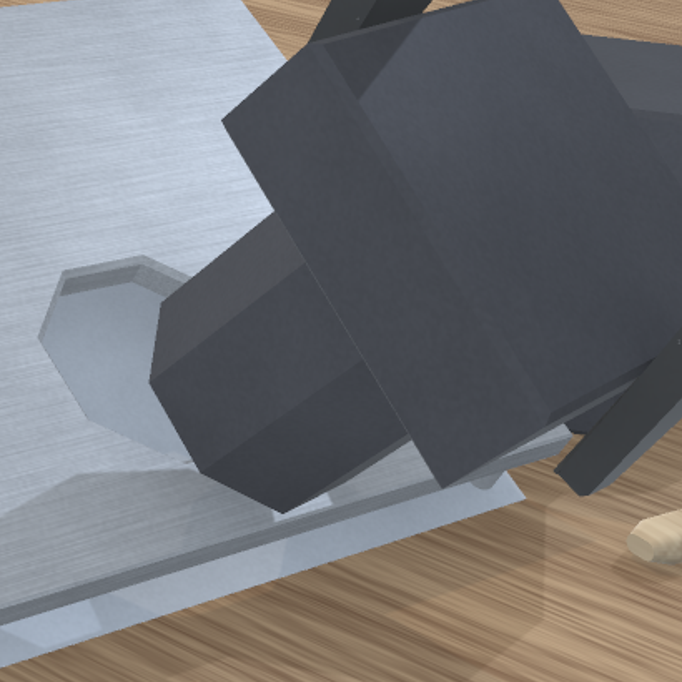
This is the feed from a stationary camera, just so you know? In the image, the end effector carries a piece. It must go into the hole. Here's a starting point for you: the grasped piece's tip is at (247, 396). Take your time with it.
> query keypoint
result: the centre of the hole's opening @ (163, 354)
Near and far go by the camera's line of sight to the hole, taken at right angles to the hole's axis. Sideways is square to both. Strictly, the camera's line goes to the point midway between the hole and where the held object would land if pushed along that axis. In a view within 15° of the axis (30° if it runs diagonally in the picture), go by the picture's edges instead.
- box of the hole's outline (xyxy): [48, 262, 275, 454]
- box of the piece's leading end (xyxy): [153, 294, 337, 503]
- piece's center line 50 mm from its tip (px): (488, 223)
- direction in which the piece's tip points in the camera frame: [-0.54, 0.50, 0.68]
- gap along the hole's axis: 9.5 mm
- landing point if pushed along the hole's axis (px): (221, 438)
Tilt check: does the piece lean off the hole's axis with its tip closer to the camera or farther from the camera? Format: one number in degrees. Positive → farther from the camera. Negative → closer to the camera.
3
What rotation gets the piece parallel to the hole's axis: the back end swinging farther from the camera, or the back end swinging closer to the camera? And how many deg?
farther, 3°
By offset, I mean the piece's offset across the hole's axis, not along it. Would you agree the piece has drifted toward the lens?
Yes
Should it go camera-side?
No.
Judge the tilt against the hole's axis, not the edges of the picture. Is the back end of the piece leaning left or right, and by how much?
Right, 15°
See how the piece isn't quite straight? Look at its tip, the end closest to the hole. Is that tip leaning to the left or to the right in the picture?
Left
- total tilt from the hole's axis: 15°
